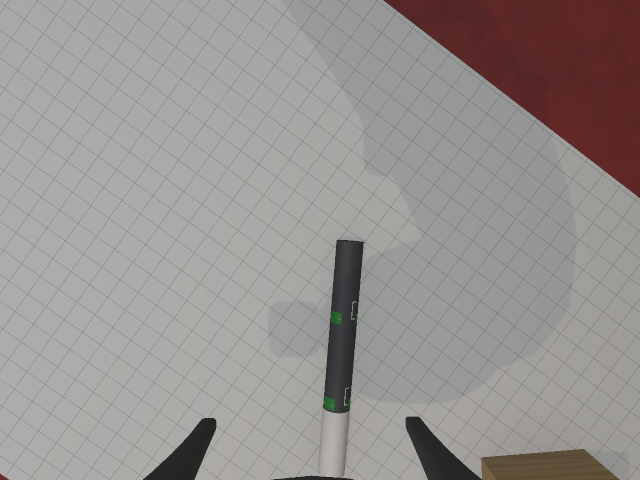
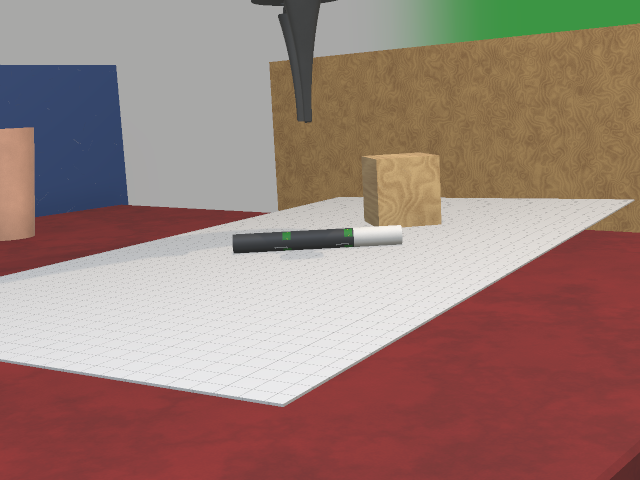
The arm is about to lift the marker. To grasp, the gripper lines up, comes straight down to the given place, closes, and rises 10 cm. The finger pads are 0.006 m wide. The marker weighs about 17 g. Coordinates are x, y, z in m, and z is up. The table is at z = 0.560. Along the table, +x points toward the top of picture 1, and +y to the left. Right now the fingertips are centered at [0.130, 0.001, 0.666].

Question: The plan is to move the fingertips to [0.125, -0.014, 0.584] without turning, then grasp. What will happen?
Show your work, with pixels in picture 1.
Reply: Open fingertips: [273, 363] and [401, 362]
Their height above the table: 0.024 m
Way in: clear.
Between the pads: nothing. They close 0.008 m short of it.
Answer: The fingers miss it, and close on air.
